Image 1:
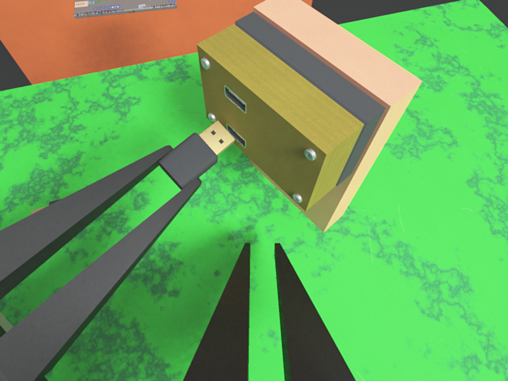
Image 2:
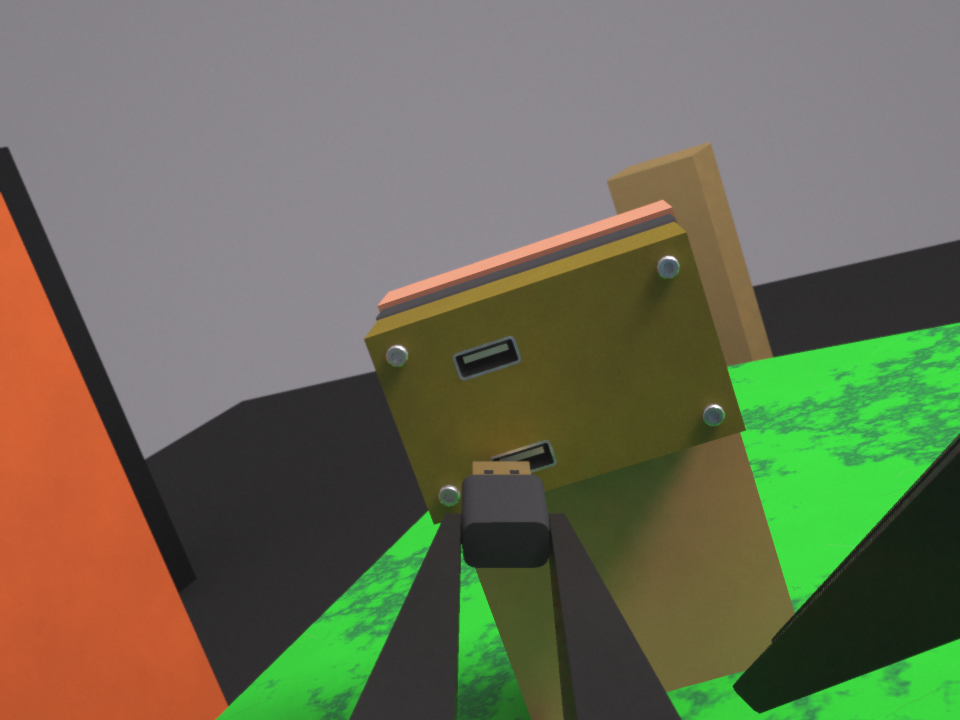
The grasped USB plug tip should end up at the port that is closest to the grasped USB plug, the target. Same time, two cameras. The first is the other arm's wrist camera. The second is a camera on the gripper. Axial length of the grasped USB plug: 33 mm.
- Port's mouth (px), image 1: (236, 135)
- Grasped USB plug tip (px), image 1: (226, 131)
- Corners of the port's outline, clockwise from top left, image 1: (227, 124), (245, 140), (245, 147), (227, 131)
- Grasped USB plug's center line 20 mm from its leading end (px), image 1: (192, 158)
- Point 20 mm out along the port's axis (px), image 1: (201, 159)
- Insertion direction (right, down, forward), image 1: [0.74, -0.58, 0.34]
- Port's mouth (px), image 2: (523, 461)
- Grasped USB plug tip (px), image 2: (500, 470)
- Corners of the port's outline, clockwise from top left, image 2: (491, 459), (547, 442), (554, 463), (499, 479)
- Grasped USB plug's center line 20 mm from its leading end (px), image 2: (503, 513)
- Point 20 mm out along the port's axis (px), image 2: (521, 495)
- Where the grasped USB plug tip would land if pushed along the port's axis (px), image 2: (500, 467)
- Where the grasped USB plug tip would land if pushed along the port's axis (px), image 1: (229, 129)
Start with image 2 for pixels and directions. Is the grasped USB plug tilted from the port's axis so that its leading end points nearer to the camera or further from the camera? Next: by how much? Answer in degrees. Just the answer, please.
Nearer, 4 degrees
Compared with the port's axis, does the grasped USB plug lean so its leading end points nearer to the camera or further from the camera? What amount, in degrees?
Nearer, 4 degrees
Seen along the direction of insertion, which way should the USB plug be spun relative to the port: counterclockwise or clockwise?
It should be spun counterclockwise.
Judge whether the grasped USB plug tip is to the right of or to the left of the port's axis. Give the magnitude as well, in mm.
Left, 4.6 mm
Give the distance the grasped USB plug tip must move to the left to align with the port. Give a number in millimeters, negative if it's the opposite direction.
-4.6
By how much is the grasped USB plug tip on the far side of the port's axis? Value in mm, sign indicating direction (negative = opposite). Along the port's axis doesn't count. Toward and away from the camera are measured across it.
+1.9
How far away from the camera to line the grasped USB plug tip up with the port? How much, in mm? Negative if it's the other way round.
-1.9
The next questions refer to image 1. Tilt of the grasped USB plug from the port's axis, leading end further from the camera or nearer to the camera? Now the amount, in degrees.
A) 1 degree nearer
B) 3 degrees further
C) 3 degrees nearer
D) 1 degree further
C
